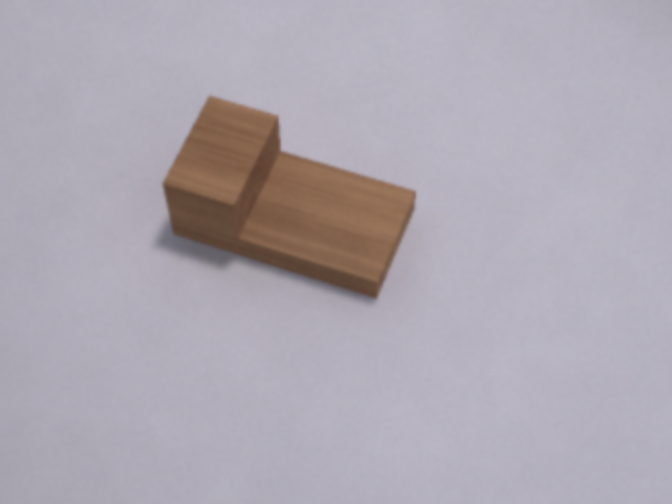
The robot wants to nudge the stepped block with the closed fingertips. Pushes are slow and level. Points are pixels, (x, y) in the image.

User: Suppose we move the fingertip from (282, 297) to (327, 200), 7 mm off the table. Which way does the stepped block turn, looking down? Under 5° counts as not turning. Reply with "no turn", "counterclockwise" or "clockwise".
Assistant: counterclockwise
